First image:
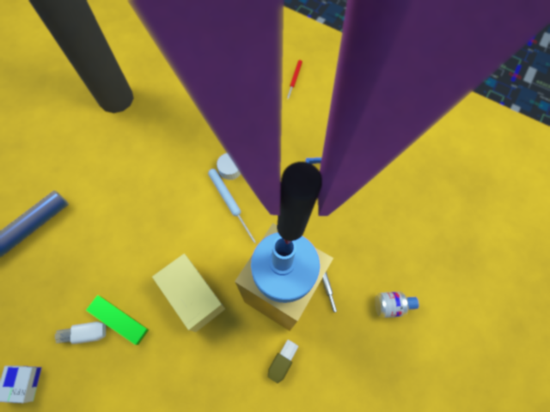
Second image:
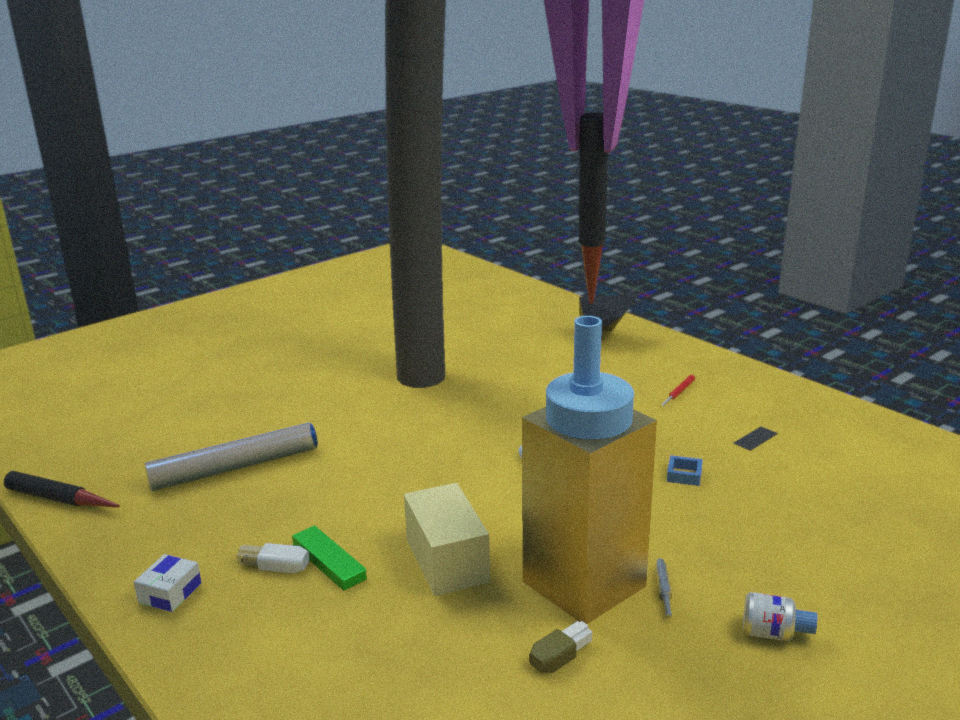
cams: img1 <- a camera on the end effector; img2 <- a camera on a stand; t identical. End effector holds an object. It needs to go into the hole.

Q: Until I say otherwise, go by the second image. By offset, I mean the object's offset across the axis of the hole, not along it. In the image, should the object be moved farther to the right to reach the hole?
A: No

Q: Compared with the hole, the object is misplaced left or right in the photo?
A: Right

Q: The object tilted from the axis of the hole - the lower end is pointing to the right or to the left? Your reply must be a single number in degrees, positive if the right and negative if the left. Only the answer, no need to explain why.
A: 1

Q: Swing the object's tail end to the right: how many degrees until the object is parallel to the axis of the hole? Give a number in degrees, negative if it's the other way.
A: 1

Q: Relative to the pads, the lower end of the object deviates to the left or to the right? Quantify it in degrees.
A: 2 degrees left

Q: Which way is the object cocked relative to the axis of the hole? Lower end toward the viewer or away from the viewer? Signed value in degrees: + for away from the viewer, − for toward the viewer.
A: 4

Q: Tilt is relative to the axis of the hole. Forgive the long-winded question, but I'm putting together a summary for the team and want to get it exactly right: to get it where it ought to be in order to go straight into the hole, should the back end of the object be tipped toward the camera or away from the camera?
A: Away

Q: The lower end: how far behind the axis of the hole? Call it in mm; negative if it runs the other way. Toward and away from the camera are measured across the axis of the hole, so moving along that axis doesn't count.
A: 0

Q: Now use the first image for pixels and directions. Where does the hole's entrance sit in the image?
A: (284, 247)

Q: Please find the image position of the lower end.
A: (287, 242)

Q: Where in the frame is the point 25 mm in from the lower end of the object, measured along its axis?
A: (289, 232)

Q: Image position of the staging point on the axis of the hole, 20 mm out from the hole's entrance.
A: (285, 237)

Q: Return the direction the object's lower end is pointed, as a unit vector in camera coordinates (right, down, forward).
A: [-0.02, 0.30, 0.96]

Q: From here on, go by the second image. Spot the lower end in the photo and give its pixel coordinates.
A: (591, 302)

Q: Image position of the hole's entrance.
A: (588, 321)

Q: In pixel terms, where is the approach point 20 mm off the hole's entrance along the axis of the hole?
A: (589, 286)

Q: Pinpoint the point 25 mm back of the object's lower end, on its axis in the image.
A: (591, 259)

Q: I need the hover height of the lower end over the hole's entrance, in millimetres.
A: 11

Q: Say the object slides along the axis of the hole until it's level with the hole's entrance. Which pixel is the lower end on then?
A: (590, 321)

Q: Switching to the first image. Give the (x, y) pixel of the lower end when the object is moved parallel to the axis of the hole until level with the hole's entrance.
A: (286, 247)

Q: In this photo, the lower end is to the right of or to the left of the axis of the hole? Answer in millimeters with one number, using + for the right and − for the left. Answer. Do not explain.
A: 1

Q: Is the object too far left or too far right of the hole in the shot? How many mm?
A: Right, 1 mm
